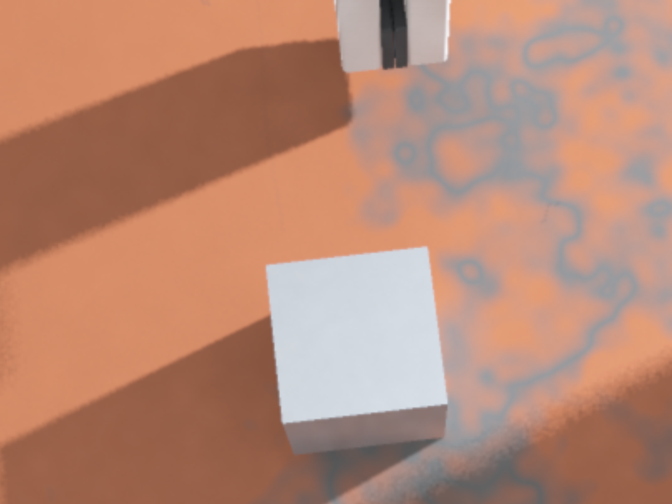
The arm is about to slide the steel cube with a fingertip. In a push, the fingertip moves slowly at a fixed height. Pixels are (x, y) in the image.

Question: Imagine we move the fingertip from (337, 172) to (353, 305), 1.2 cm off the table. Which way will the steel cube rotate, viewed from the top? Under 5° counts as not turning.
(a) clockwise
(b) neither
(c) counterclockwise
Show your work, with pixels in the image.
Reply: In the image, it goes mostly down.
The center of mass is at (358, 354).
The push's line passes through the center of mass.
Pushing down, through the center of mass, slides it with almost no turn.
Answer: b
